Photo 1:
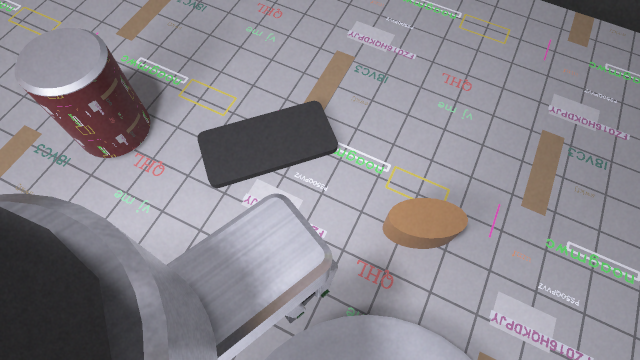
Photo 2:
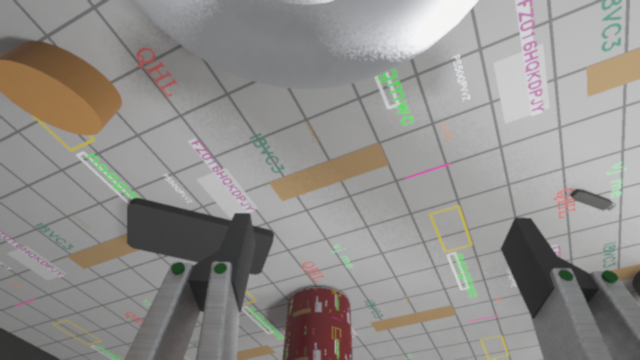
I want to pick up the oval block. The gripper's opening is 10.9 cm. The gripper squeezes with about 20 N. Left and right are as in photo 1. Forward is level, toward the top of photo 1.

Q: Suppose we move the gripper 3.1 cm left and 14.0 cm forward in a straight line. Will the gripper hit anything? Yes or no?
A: No
